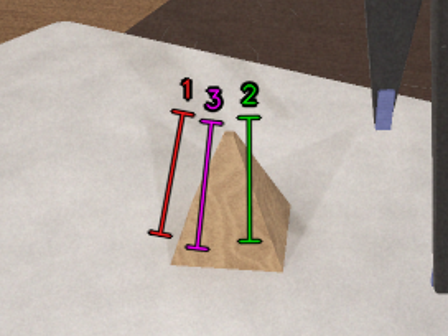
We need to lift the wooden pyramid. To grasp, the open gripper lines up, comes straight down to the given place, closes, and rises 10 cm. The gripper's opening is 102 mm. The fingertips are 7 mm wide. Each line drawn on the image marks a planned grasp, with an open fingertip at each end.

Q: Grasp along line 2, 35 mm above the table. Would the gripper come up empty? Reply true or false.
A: false
